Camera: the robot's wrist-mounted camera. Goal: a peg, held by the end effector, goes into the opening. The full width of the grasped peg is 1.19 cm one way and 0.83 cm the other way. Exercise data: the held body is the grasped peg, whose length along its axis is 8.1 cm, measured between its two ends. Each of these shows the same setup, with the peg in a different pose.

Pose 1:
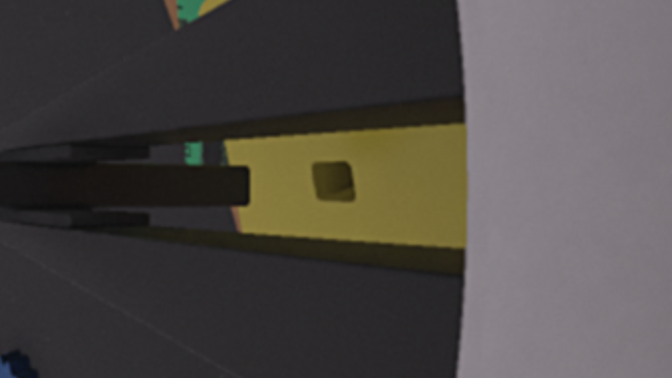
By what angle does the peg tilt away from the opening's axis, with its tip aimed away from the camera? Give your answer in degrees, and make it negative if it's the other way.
4
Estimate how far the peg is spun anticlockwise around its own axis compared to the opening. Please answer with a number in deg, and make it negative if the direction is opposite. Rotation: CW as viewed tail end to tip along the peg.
0
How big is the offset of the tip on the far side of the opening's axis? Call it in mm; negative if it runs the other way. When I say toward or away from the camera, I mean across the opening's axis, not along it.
6.5
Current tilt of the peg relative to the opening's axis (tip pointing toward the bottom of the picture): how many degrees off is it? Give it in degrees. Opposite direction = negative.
14
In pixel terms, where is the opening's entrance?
(332, 181)
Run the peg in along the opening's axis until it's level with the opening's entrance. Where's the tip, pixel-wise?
(303, 160)

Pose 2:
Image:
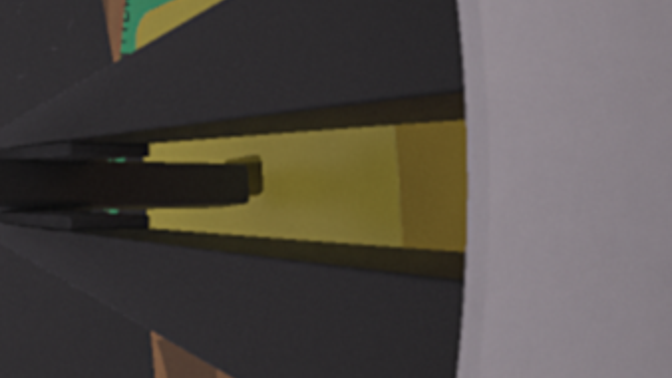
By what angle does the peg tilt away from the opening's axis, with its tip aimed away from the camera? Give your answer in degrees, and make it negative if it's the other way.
-4
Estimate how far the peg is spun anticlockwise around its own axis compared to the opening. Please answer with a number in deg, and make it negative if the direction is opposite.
1
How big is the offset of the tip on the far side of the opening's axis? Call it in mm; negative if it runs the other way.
-5.0
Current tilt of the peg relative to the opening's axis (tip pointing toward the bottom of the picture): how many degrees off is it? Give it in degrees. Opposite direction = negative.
0
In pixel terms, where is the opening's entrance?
(242, 177)
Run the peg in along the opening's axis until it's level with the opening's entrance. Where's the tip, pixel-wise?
(258, 186)

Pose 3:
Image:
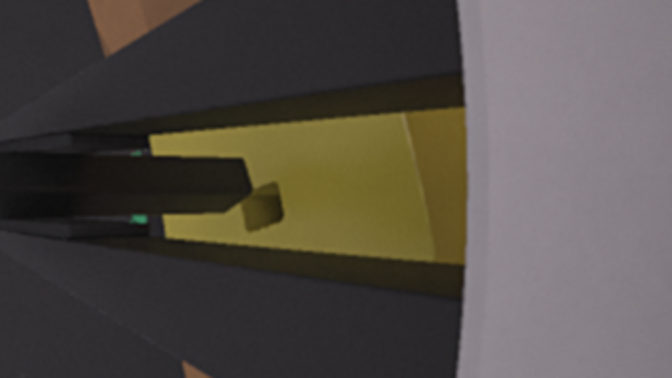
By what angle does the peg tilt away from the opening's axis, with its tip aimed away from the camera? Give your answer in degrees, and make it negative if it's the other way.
-2
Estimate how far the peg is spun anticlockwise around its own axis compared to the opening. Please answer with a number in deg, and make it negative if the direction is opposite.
9
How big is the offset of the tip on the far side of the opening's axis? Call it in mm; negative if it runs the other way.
0.0
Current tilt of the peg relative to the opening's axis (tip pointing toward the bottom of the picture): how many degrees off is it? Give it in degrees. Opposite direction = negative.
-1
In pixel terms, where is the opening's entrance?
(261, 207)
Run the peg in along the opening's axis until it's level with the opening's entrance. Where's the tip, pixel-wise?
(261, 186)

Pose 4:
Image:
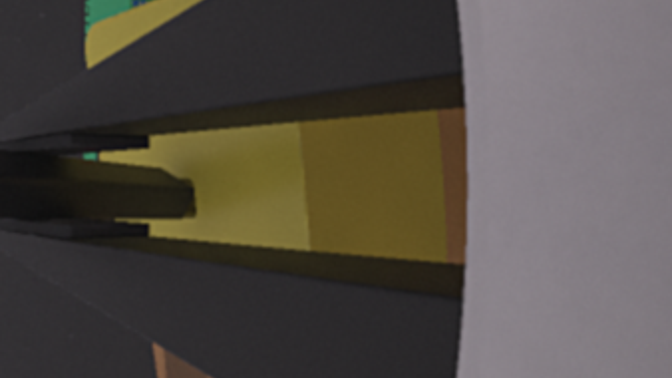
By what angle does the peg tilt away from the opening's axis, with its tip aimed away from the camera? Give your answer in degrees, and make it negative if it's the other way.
27
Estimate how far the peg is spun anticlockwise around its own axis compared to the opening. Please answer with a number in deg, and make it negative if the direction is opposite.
-30
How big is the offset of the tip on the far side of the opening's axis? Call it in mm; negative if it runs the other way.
-0.9
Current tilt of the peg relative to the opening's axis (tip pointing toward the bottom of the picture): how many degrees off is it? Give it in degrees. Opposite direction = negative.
6
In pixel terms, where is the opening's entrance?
(179, 198)
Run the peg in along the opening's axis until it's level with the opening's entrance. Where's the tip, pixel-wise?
(180, 191)

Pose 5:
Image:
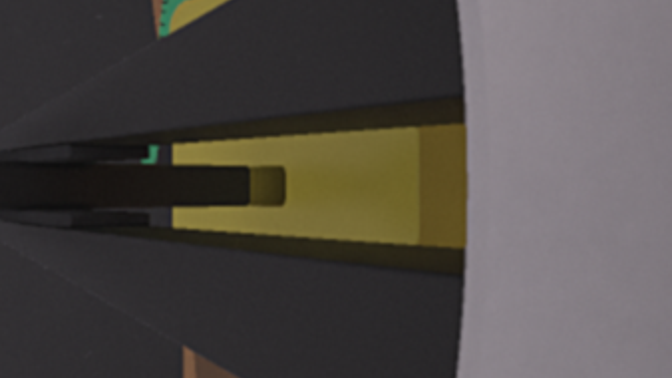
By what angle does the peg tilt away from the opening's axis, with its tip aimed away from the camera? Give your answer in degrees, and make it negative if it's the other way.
0
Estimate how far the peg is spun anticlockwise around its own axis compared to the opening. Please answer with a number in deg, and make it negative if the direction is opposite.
0
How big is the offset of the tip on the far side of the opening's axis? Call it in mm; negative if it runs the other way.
0.0
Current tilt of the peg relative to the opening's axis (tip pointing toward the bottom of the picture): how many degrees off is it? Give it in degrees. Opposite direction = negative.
0
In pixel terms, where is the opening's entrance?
(265, 185)
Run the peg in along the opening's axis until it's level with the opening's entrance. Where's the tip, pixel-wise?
(265, 185)

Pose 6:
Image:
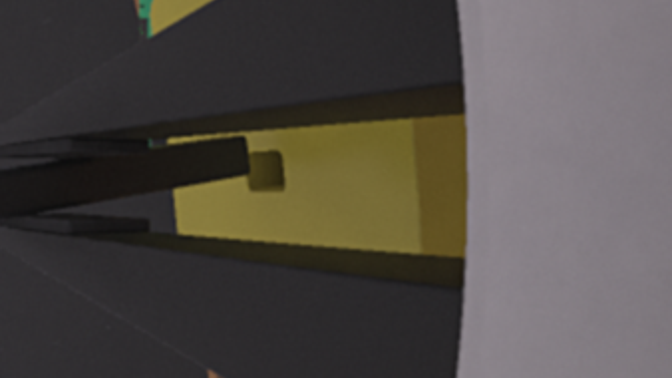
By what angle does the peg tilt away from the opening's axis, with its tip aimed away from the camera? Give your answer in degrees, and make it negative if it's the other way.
0
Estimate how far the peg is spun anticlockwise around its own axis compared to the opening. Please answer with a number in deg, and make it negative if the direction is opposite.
0
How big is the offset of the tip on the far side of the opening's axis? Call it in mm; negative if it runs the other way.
-1.2
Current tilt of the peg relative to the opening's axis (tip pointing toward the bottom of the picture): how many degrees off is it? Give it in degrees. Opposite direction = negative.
0
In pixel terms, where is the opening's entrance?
(263, 171)
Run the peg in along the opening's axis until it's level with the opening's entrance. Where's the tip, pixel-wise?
(264, 150)

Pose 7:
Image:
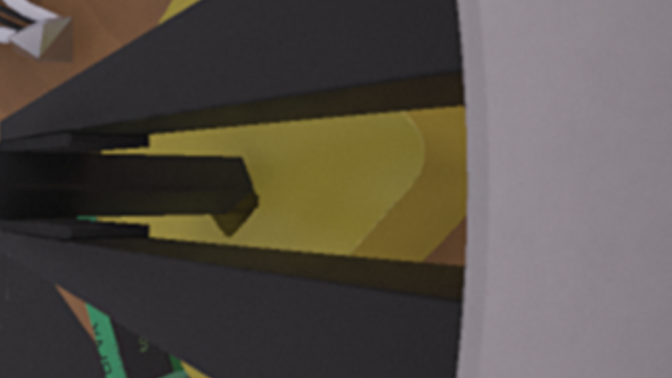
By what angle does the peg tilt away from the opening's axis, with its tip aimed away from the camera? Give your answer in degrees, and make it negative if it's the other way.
-11
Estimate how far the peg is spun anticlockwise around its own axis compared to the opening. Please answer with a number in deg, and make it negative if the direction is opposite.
-14
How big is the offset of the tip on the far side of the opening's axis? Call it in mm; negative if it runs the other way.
-2.0
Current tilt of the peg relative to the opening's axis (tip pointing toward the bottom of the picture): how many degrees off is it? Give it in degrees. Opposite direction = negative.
-1
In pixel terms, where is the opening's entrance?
(233, 206)
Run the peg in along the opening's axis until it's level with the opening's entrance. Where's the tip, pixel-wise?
(241, 186)

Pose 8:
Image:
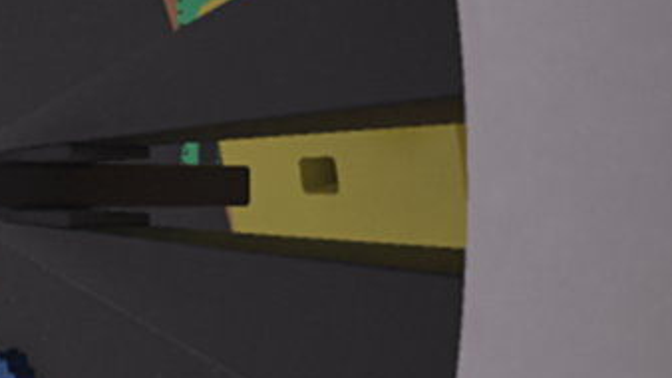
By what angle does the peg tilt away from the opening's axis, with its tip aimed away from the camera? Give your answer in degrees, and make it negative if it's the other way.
3
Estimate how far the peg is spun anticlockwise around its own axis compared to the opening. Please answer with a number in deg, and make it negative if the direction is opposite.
0
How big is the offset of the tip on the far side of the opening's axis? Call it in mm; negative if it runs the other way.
-3.0
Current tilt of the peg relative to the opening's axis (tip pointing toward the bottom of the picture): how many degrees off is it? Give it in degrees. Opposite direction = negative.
13
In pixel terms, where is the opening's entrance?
(317, 175)
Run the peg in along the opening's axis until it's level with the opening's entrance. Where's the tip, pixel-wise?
(321, 157)
